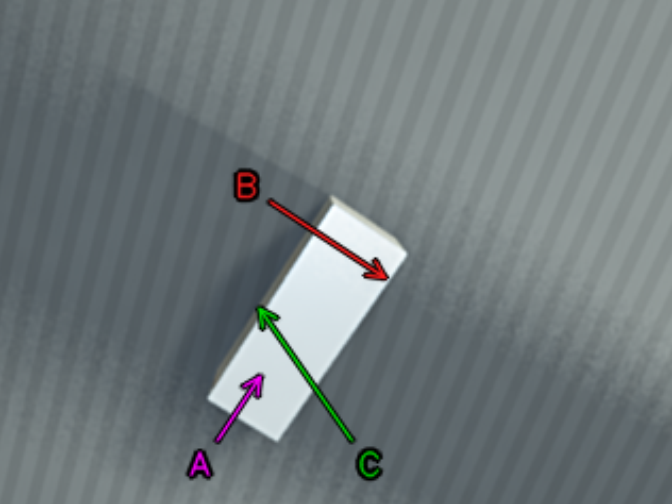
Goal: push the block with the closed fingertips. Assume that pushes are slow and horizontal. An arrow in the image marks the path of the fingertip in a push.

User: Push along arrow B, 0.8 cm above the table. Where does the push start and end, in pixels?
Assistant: From (270, 201) to (384, 277)

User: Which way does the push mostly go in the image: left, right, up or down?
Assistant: right

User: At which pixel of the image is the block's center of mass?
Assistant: (304, 316)

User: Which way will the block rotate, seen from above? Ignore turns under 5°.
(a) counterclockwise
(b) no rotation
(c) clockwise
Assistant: c
